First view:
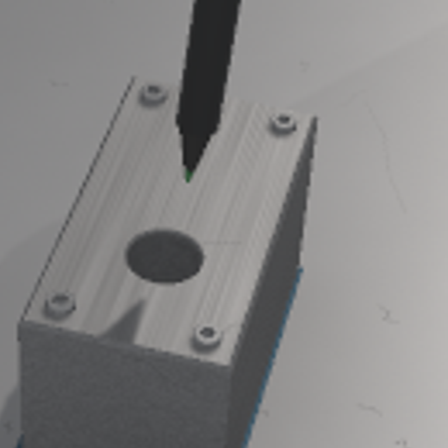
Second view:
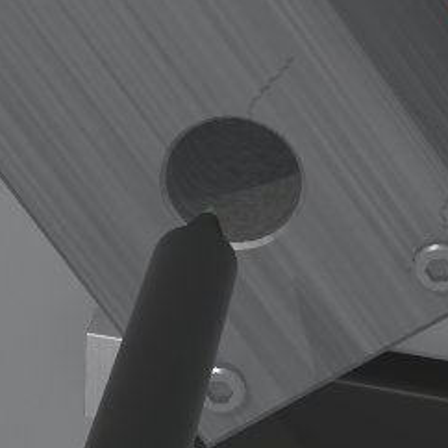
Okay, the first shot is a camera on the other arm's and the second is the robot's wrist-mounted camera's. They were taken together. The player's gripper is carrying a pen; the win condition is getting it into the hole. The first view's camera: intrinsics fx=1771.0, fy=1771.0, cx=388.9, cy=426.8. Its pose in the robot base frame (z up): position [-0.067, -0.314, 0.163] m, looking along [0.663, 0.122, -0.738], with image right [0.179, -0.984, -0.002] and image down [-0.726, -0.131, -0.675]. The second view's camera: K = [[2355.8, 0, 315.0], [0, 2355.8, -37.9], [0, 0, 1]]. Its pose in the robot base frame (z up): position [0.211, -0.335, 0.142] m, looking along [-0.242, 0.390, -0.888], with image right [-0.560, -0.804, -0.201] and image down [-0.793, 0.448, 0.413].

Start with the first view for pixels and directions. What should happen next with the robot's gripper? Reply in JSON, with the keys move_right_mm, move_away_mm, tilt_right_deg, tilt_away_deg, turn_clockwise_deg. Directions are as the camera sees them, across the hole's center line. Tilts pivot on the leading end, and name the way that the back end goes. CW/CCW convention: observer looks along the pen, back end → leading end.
{"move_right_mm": -3.2, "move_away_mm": -3.0, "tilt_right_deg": -5, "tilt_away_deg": -3, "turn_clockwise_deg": 0}
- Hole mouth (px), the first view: (164, 256)
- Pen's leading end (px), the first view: (187, 181)
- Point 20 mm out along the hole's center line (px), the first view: (168, 166)
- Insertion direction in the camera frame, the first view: [-0.13, 0.65, 0.75]
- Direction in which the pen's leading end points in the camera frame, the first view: [-0.21, 0.68, 0.71]
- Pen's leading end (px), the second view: (211, 210)
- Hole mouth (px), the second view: (232, 183)
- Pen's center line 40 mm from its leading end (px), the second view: (146, 423)
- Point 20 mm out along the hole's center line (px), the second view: (203, 287)
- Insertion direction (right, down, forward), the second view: [0.09, -0.35, 0.93]
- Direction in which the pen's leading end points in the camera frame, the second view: [0.07, -0.26, 0.96]
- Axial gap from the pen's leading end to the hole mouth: 14 mm
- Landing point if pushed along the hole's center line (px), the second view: (232, 139)
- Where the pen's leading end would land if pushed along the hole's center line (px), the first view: (183, 245)
